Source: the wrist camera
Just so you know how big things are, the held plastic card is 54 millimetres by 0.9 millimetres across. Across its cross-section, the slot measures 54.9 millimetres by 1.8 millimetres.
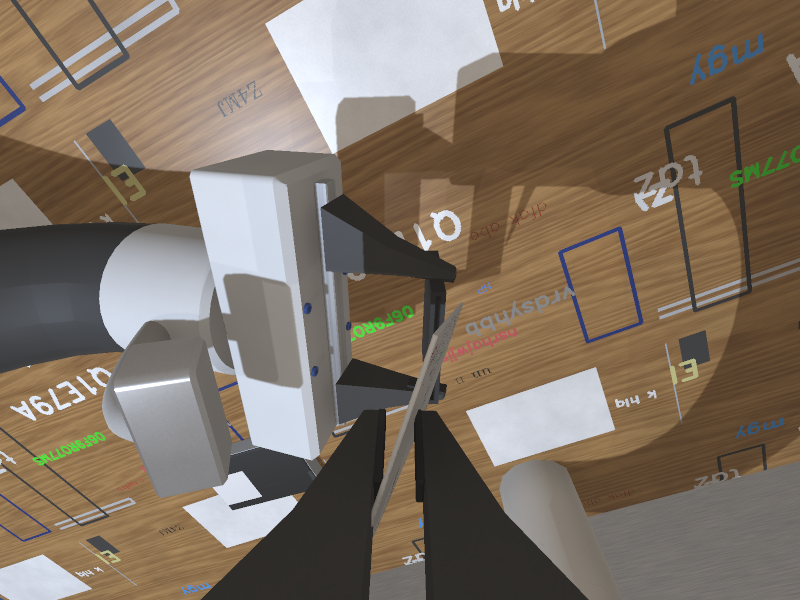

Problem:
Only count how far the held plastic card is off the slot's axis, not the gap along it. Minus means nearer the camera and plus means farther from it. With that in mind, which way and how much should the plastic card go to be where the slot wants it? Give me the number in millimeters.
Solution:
+7.0 mm
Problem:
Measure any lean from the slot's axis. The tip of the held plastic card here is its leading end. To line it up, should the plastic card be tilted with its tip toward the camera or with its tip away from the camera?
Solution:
Tilt it 26.6° with its tip toward the camera.
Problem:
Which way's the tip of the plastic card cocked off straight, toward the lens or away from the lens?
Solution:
Away
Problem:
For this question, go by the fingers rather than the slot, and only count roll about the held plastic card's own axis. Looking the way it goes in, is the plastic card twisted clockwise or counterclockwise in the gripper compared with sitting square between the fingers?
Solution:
It's twisted clockwise in the gripper.
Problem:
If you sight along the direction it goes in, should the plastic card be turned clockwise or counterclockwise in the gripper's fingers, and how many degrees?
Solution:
Counterclockwise, 17.9 degrees
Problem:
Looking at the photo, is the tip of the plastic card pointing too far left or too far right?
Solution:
It's pointing too far right.
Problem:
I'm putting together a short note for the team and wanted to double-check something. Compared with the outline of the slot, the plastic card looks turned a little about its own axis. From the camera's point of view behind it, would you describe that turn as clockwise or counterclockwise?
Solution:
Clockwise
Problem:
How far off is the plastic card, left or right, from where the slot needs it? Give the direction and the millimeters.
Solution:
0.7 mm right
